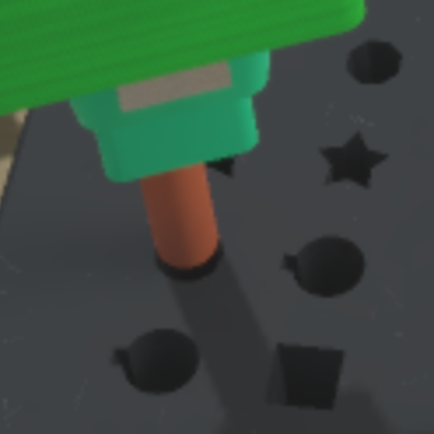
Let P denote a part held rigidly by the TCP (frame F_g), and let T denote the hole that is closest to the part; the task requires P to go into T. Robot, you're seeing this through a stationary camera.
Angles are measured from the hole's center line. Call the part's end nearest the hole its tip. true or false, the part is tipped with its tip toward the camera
false
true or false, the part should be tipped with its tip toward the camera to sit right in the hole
true
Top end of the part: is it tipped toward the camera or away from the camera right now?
toward
